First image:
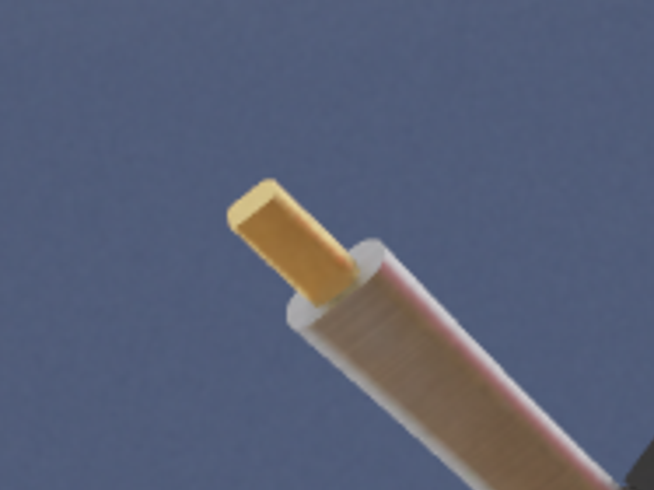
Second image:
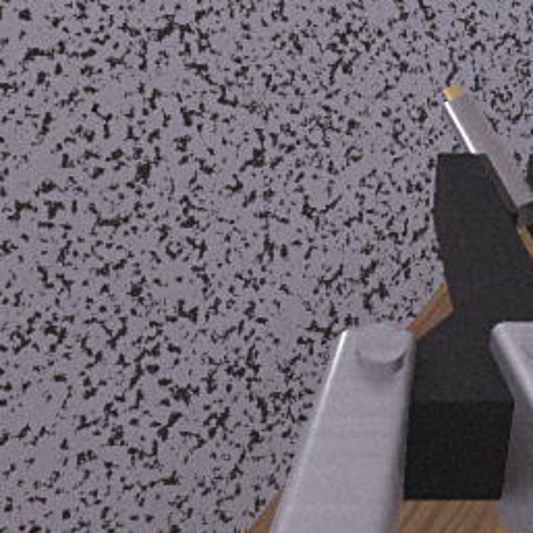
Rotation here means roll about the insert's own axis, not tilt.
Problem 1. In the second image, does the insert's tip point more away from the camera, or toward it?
Away

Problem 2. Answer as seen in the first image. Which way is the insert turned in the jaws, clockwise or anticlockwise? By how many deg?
Clockwise, 27 degrees

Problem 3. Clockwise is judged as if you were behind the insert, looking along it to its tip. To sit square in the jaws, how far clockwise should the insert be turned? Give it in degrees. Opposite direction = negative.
27
